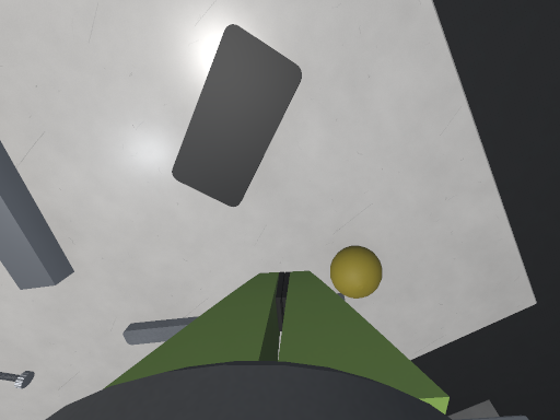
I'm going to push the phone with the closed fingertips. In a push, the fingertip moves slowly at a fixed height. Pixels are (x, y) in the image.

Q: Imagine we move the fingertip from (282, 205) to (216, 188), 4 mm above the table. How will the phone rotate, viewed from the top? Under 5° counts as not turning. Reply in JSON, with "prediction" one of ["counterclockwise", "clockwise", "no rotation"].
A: {"prediction": "clockwise"}
